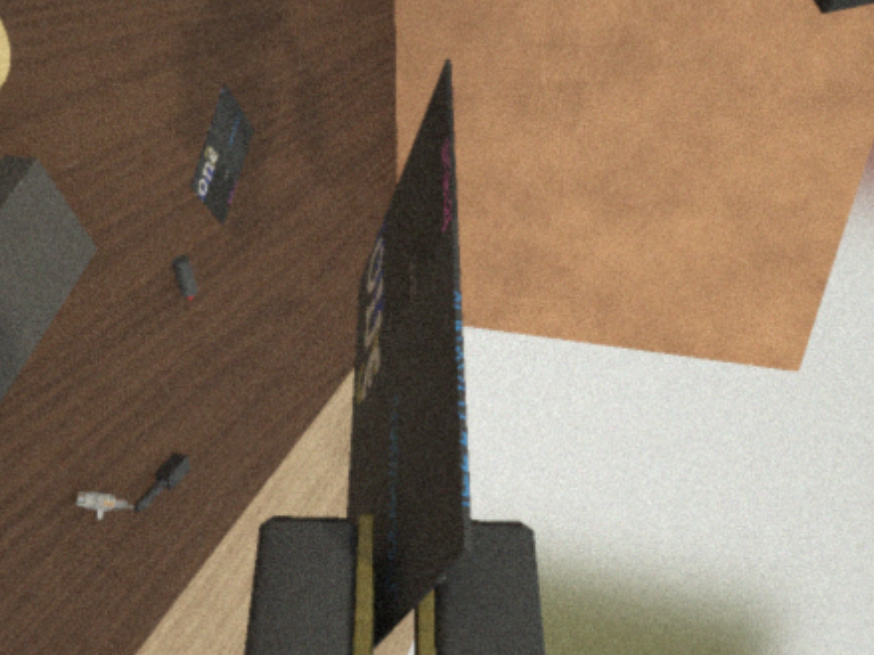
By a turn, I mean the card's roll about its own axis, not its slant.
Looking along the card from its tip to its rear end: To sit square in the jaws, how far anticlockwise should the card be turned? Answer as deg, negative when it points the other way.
-17.0
